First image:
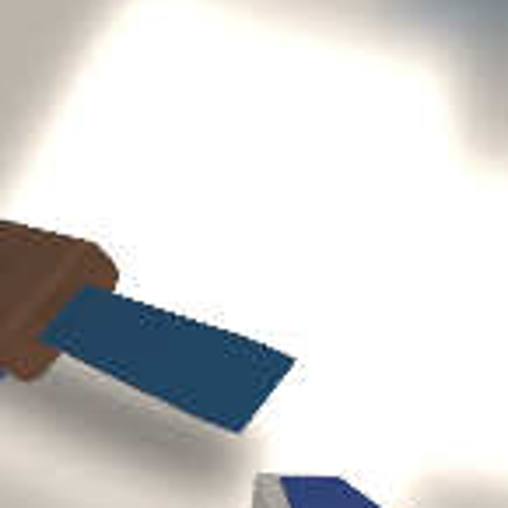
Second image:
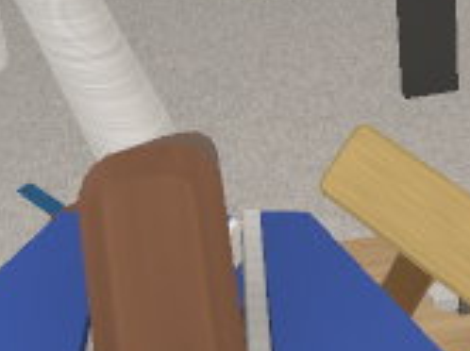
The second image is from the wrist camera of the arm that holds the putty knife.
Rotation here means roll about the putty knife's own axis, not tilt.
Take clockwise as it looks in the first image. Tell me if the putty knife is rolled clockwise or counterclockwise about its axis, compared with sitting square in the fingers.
Clockwise
